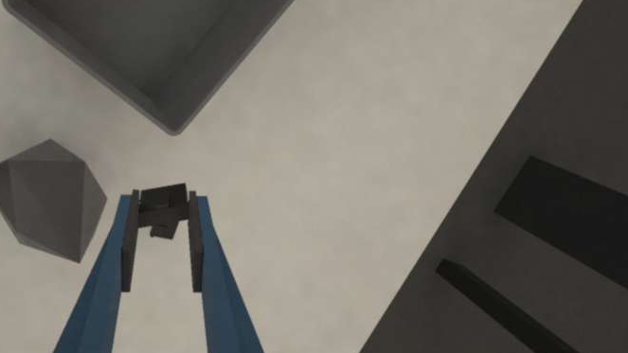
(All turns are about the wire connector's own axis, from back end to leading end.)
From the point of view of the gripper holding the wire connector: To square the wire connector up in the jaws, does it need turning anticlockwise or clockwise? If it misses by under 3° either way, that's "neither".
Clockwise
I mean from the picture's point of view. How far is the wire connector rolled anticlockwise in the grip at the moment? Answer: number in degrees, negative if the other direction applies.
12
